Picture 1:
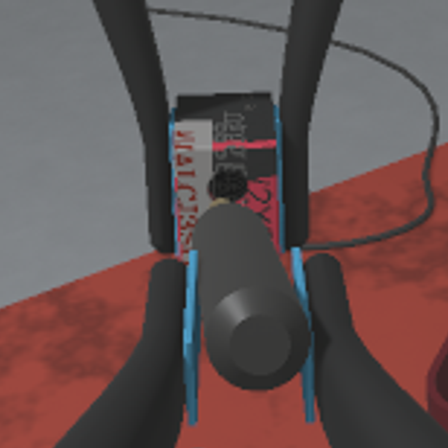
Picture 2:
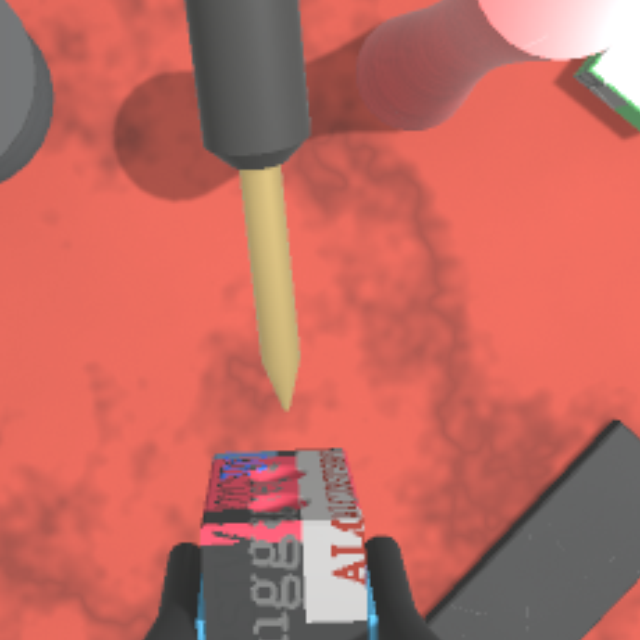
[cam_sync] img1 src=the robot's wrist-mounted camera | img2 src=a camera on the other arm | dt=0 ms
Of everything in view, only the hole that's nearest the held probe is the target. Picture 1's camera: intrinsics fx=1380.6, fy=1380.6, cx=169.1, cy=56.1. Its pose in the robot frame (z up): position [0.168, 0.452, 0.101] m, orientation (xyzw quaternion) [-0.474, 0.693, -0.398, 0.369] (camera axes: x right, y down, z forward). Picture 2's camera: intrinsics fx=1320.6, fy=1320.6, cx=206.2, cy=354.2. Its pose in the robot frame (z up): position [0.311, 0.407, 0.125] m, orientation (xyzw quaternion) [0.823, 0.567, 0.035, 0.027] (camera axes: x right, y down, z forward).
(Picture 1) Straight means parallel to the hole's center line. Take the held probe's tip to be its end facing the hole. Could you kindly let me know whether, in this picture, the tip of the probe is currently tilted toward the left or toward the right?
The tip is tilted toward the left.
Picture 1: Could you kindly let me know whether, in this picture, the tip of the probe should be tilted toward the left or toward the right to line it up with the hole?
The tip should be tilted toward the right.
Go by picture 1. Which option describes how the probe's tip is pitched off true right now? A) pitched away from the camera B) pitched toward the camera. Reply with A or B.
A
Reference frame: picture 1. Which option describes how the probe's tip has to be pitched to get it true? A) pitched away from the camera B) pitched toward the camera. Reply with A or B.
B
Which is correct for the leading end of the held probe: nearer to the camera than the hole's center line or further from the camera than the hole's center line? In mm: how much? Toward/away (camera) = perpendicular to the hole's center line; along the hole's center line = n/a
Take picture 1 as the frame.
Nearer, 2.4 mm
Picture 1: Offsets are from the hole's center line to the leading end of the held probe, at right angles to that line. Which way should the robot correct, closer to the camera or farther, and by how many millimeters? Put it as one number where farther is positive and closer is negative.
+2.4 mm
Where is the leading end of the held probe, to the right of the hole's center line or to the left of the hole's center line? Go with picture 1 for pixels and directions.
Left
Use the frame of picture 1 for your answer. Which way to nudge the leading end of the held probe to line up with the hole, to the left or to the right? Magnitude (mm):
Right, 1.3 mm
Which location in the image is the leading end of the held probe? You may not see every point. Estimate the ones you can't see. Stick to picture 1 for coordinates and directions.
(219, 205)
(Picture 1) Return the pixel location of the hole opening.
(228, 189)
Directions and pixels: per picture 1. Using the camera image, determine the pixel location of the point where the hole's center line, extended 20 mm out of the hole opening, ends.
(229, 256)
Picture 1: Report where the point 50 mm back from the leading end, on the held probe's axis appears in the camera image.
(242, 283)
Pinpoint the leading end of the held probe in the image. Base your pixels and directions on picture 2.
(286, 409)
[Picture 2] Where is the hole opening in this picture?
(277, 502)
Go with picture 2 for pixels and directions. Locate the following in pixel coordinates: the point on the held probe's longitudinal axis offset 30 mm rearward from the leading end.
(252, 98)
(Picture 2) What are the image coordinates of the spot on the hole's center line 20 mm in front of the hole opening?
(268, 298)
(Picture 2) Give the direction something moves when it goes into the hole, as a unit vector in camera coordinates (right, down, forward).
[0.05, 0.99, 0.16]
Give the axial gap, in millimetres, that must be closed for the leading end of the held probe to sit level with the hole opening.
9.7 mm
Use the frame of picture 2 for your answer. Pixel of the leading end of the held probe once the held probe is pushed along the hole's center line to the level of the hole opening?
(290, 509)
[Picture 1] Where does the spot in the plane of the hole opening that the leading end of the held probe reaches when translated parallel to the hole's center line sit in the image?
(219, 174)
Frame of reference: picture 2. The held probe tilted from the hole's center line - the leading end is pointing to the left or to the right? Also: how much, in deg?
Right, 3°
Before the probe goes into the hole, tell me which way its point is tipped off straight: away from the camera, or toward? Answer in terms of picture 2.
Away
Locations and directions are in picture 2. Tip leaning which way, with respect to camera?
Away from the camera.
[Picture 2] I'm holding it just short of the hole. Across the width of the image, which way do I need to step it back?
To the left.
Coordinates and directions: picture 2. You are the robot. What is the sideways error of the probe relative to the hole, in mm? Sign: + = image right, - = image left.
+1.2 mm
